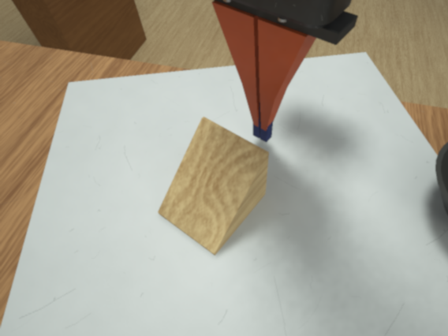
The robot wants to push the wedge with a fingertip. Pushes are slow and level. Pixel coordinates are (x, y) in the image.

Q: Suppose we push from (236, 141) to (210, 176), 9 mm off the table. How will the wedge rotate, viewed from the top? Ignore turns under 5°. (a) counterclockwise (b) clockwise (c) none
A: a
